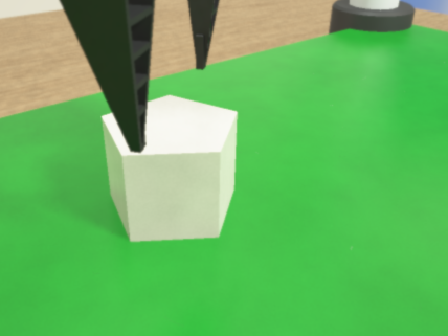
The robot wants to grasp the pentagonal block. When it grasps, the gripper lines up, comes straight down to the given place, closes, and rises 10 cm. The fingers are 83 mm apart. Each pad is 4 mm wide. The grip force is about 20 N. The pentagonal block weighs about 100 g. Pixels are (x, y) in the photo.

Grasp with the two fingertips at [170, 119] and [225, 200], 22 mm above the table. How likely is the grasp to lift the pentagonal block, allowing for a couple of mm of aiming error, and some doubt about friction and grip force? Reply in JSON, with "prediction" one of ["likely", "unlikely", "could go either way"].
{"prediction": "could go either way"}
